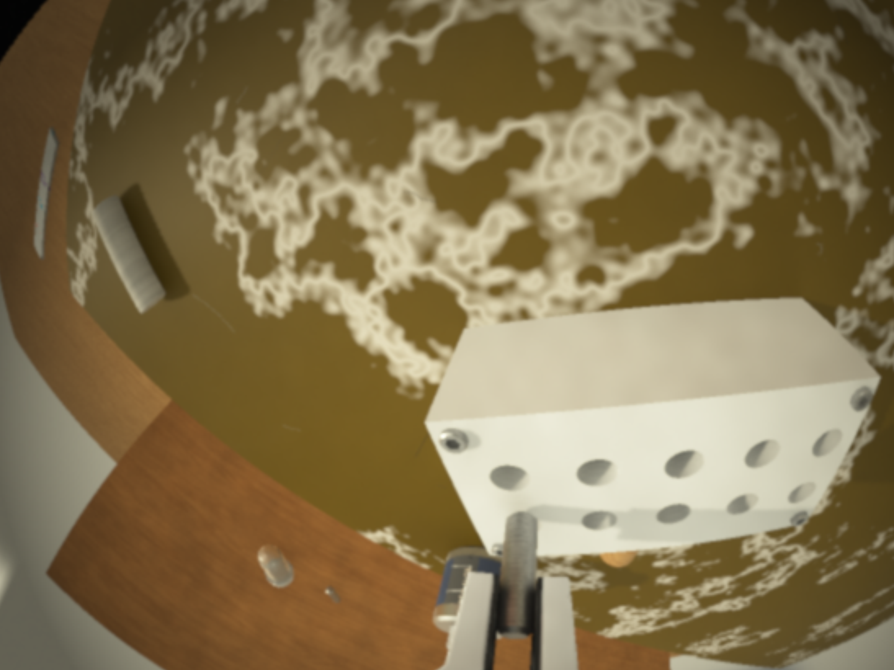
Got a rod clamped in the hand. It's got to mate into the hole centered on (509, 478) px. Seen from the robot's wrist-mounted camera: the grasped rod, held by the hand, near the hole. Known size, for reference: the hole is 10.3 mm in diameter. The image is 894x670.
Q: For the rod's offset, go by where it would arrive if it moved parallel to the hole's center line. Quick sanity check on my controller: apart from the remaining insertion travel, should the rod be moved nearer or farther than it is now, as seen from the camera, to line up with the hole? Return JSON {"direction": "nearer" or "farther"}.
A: {"direction": "nearer"}

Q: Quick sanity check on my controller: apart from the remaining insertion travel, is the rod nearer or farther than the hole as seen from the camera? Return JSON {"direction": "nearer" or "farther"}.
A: {"direction": "farther"}

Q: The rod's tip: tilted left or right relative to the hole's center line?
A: Left

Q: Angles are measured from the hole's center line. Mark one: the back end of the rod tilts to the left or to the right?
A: right

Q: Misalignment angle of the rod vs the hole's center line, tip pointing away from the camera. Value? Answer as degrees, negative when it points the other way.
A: 0
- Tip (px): [522, 517]
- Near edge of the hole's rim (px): [511, 465]
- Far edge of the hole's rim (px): [508, 490]
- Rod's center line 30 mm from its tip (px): [515, 622]
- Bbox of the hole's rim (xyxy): [489, 465, 530, 490]
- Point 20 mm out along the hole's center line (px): [499, 549]
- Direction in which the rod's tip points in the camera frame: [0.08, -0.62, 0.78]
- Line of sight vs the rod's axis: 58°
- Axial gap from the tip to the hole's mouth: 2.3 mm
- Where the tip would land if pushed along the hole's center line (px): [522, 510]
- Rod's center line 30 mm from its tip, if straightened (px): [509, 622]
